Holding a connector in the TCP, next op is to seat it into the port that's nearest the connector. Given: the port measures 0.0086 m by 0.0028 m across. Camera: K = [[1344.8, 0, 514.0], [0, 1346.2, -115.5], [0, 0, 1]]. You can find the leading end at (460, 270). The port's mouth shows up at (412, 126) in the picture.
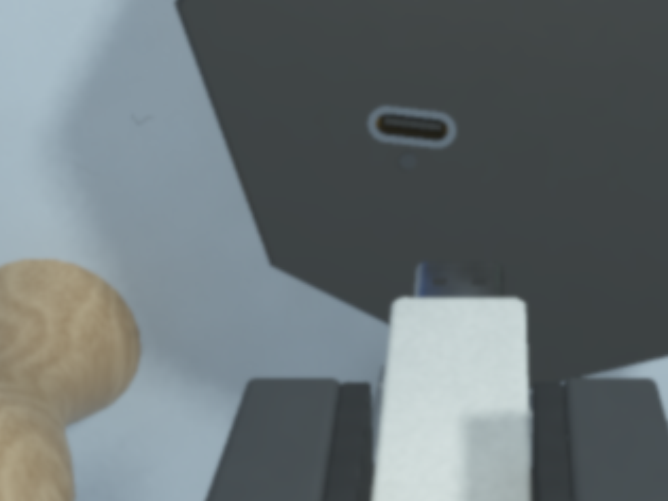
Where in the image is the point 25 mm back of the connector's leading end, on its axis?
(453, 477)
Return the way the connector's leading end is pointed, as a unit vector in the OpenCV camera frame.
[-0.02, -0.37, 0.93]
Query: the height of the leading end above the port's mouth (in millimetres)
32.6 mm
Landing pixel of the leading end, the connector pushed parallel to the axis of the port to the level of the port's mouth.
(476, 122)
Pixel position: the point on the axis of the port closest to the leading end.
(379, 275)
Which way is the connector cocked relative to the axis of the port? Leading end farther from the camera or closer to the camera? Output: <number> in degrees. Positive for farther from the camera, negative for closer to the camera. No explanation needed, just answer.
-6
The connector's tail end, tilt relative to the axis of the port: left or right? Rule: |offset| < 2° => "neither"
right
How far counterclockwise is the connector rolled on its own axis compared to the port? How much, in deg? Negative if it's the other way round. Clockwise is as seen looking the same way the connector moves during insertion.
6
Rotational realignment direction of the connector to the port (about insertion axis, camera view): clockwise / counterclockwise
clockwise
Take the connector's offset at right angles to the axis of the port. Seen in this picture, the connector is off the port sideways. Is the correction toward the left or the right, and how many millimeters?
Toward the left, 7.4 mm
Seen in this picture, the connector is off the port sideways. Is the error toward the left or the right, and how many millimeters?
Toward the right, 7.4 mm
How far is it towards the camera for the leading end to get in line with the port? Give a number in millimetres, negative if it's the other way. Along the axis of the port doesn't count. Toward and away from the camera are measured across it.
-1.9
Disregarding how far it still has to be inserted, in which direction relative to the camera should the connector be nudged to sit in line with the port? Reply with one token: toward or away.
away
